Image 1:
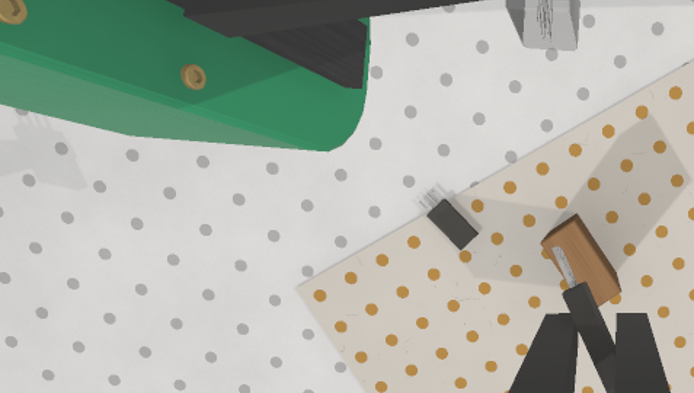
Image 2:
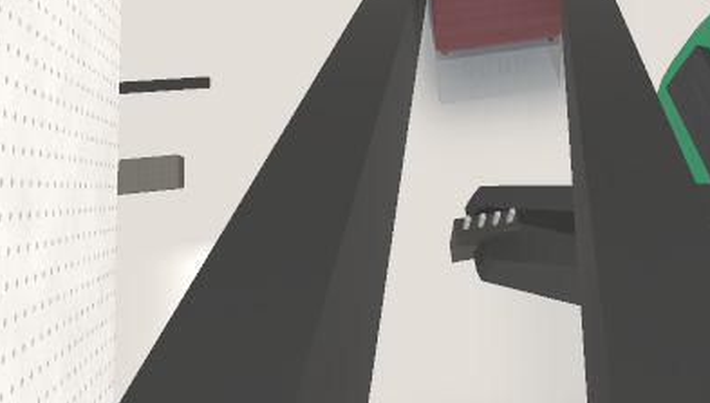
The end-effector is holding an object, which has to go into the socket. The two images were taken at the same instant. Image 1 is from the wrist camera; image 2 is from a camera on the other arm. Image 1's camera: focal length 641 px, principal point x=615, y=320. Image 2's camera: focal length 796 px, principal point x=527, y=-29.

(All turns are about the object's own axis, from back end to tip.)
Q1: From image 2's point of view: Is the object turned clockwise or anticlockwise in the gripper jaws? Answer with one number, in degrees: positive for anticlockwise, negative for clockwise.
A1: 0.1
